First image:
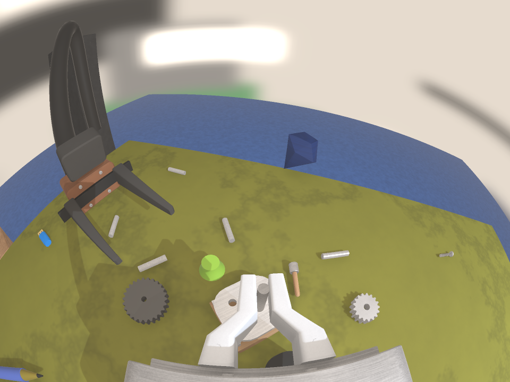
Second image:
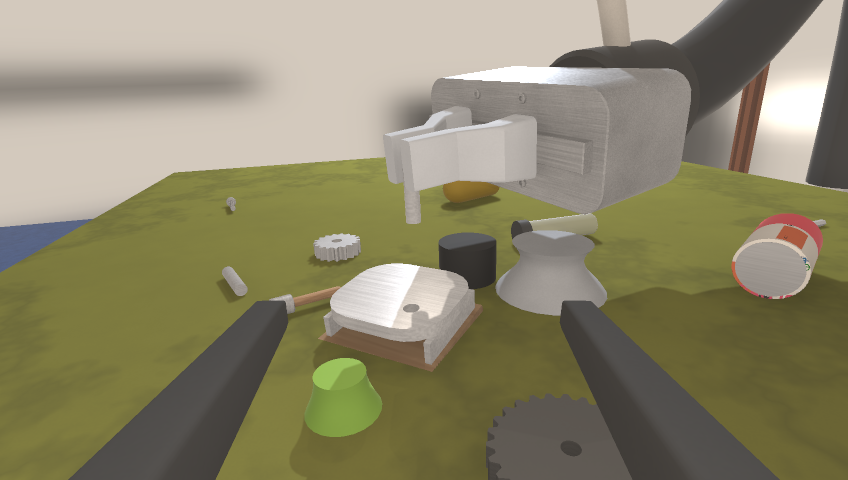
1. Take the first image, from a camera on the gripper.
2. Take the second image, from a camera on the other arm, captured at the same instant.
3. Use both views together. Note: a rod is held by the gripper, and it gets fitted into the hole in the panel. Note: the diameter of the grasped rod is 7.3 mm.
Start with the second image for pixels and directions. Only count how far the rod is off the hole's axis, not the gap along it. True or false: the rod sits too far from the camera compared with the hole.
True
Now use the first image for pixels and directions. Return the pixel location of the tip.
(259, 307)
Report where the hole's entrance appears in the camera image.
(232, 302)
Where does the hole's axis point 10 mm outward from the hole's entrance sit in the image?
(231, 298)
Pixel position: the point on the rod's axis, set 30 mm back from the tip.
(262, 292)
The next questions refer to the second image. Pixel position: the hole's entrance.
(411, 308)
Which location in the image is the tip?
(413, 221)
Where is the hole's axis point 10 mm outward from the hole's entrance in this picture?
(409, 288)
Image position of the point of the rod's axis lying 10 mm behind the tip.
(412, 201)
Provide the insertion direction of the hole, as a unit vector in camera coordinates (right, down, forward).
[0.07, 0.92, 0.38]
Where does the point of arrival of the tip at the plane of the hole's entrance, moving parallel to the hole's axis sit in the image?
(418, 279)
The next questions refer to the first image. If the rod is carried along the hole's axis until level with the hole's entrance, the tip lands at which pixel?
(257, 319)
